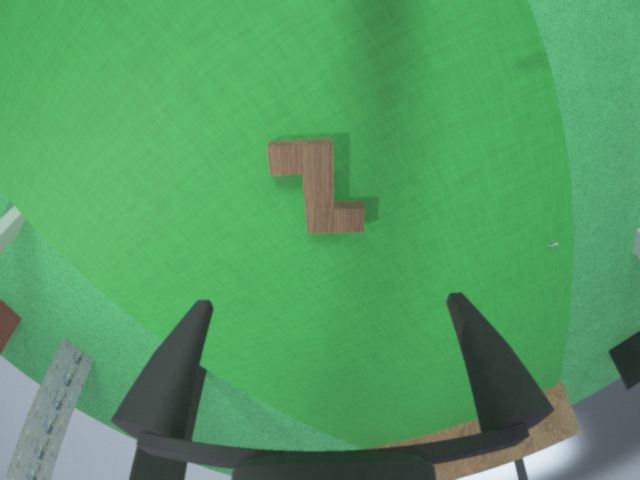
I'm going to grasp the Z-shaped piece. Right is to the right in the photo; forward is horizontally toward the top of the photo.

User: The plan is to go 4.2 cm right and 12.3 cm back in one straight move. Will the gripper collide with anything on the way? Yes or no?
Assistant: No
